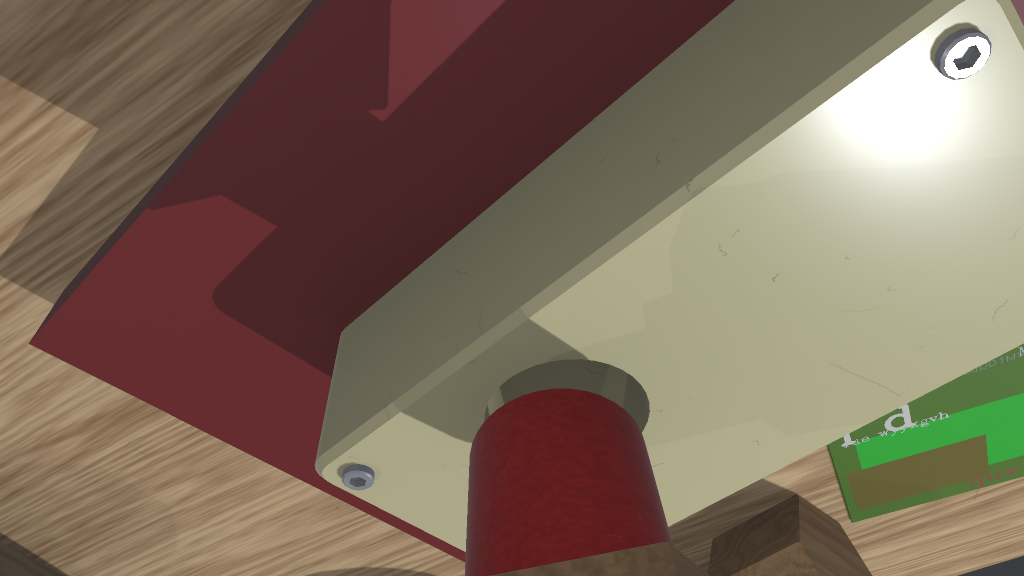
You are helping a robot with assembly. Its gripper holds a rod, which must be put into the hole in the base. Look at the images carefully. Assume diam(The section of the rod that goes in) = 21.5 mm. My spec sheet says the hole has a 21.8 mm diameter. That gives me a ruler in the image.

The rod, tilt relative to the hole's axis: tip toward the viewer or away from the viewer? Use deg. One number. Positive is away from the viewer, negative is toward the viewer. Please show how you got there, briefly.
If it were straight, the rod would be seen about 52° from end-on
It's seen about 41° from end-on
Its tail end leans 52 - 41 = 11° toward the viewer, so its tip points away from the viewer
So: 11
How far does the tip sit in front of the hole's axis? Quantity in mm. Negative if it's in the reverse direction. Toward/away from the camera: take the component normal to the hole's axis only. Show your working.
Tip at (556, 449), hole at (567, 417)
Gap along the axis ≈ 6.0 mm
Pushed straight in, it lands at (552, 412)
Its miss has a component of 6.8 px toward the viewer
Scale that way ≈ 5.02 px/mm
Offset = 6.8 / 5.02 = 1.4 mm
So: 1.4
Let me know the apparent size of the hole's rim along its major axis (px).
165 px
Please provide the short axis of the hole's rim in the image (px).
108 px
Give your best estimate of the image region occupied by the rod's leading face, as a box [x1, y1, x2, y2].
[486, 392, 626, 501]
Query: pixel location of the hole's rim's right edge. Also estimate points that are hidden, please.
(649, 408)
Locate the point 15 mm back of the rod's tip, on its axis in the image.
(567, 542)
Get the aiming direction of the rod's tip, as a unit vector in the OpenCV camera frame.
[-0.02, -0.47, 0.88]
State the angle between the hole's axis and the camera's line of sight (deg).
50°
